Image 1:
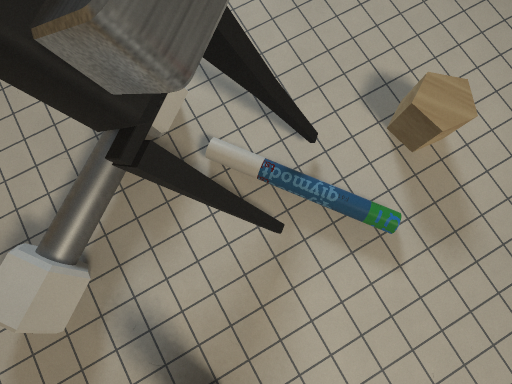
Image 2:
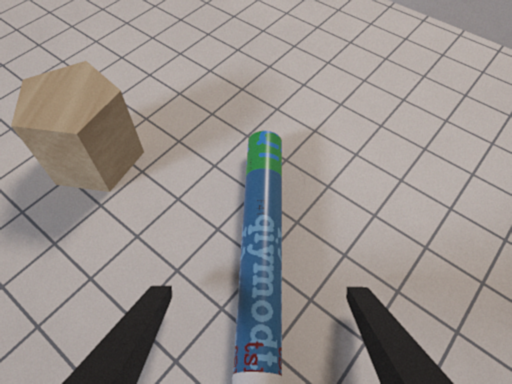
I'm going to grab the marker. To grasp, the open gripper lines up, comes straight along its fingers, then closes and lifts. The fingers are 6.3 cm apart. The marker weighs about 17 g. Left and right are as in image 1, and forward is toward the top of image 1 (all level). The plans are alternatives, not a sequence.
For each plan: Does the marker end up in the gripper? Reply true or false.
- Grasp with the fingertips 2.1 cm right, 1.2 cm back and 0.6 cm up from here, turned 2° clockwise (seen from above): false
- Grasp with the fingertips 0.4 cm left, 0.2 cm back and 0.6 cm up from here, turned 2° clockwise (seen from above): false
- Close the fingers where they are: true
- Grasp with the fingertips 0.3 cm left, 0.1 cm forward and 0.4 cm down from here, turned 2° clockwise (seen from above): true
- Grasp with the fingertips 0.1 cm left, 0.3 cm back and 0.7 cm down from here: true
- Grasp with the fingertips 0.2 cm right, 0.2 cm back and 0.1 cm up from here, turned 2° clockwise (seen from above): true
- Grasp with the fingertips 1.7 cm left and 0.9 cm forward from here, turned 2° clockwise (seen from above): true
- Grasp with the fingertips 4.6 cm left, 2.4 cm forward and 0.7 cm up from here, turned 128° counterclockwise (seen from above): false
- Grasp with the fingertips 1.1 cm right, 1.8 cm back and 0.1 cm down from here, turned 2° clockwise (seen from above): true
